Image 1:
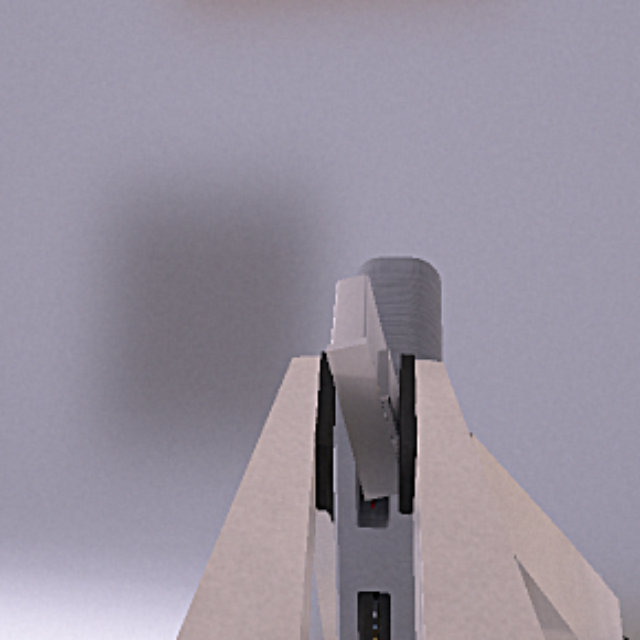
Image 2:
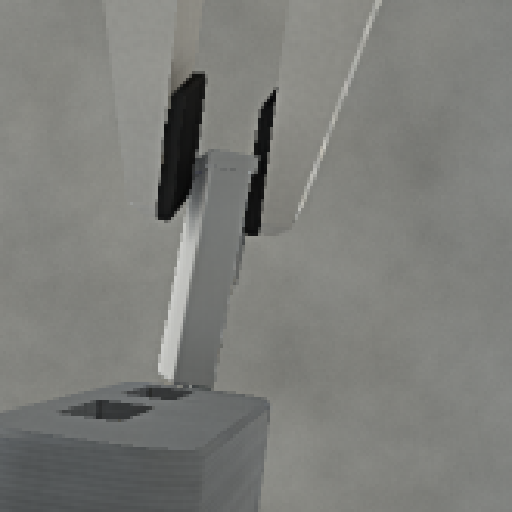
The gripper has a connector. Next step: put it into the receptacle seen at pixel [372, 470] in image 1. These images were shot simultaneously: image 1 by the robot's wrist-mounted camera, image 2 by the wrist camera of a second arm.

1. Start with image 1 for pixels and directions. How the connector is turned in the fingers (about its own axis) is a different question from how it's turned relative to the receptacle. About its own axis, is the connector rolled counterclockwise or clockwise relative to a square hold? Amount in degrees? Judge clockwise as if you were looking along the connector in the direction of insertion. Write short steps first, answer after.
Across its leading end, its midline runs from (352,340) to (383,333)
Square in the fingers, that would run from (351,336) to (383,337)
So it's rolled about 15° counterclockwise
Answer: 15 degrees counterclockwise
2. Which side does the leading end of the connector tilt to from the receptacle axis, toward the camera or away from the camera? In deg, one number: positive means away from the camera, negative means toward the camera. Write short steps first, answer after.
Leading end at (367,337)
20 mm back along its center line: (366,396)
If it were straight, that would be at (358,398)
The difference has a component of 2.6 px toward the camera
At about 6.57 px/mm, that's 2.6 / 6.57 = 0.4 mm
Its tail end leans asin(0.4 / 20) = 1° that way, so its leading end points away from the camera
Answer: 1
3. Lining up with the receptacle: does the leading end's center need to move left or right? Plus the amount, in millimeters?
3.3 mm right
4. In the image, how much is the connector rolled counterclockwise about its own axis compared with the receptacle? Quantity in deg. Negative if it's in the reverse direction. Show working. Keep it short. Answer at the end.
Across its leading end, its midline runs from (352,340) to (383,333)
Matched to the receptacle, that would run from (351,337) to (383,337)
So it's rolled about 13° counterclockwise
Answer: 13
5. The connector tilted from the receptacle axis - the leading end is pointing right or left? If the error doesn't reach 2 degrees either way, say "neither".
Left
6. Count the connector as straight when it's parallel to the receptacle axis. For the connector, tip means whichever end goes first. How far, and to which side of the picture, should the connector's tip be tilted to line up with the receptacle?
3° to the right
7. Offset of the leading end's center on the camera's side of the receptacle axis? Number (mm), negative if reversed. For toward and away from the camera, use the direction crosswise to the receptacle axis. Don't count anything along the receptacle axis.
23.0
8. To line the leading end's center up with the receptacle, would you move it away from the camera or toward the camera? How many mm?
23.0 mm away
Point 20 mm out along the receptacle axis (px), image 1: (363,545)
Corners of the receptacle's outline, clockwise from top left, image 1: (354,410), (388,411), (389,528), (356,527)
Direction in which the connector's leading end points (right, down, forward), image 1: [0.05, -0.21, 0.98]
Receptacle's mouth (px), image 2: (160,392)
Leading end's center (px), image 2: (183,381)
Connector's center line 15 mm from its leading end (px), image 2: (205,261)
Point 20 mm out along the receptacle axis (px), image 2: (183,208)
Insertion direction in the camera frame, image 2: [-0.12, 0.99, 0.03]
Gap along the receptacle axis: 0.3 mm
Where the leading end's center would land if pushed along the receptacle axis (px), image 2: (183,383)
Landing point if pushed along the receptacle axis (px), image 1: (367,336)
